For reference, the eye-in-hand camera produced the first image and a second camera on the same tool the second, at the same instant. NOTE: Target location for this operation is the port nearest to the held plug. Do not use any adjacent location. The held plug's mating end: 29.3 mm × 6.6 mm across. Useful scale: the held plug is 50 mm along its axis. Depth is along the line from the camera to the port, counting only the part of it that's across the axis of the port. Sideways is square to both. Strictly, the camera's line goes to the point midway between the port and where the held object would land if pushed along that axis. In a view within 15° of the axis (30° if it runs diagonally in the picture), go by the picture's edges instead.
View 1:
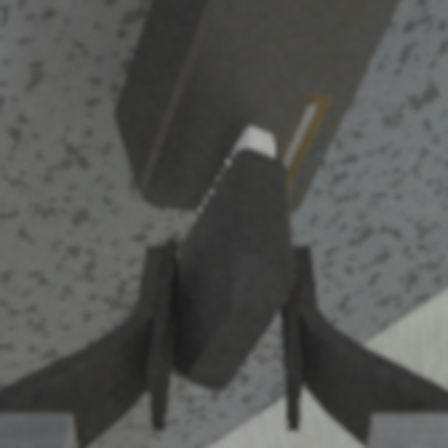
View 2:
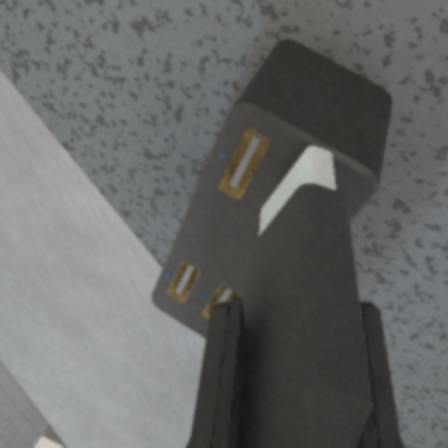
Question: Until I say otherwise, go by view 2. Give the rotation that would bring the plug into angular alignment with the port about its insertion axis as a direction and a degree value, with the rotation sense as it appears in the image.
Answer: anticlockwise 5 deg
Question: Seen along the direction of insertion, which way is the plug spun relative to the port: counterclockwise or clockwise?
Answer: It's spun clockwise.
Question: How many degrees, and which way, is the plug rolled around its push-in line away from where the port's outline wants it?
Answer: 5° clockwise.
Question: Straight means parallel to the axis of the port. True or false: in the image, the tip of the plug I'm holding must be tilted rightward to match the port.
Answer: True
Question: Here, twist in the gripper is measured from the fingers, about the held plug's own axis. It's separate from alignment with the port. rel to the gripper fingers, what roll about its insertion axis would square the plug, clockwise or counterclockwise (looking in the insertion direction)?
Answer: counterclockwise
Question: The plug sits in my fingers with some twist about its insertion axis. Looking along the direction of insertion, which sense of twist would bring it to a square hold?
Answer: Counterclockwise
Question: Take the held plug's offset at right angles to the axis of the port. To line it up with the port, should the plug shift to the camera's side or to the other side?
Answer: the other side
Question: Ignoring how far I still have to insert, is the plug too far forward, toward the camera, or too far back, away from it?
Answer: It's too far forward.
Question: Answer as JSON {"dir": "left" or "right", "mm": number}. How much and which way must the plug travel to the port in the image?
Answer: {"dir": "left", "mm": 14.4}
